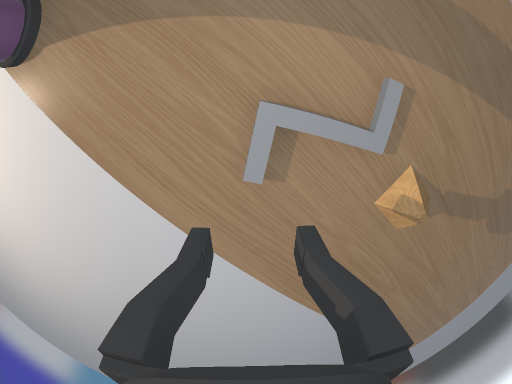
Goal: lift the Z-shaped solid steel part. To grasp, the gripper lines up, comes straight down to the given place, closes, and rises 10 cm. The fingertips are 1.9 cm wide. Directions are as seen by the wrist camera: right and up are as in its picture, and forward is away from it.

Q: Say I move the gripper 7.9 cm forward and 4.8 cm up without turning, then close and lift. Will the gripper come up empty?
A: No.

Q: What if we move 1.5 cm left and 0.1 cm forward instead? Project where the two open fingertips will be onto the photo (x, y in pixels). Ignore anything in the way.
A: [185, 240] and [267, 240]

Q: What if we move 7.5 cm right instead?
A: [350, 239] and [410, 233]

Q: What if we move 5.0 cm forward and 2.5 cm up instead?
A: [224, 194] and [284, 193]
